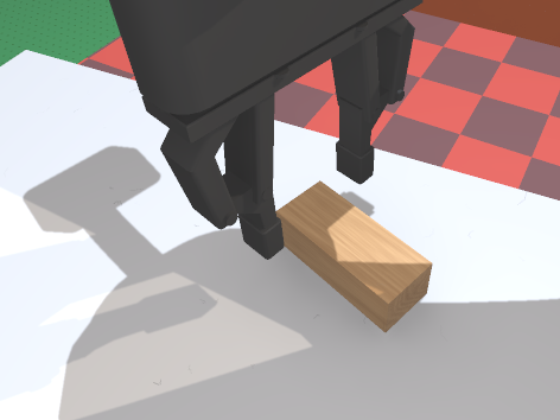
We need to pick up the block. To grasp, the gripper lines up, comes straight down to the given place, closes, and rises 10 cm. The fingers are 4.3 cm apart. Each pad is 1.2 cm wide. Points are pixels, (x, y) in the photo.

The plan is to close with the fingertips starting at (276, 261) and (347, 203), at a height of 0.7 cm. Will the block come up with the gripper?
Yes
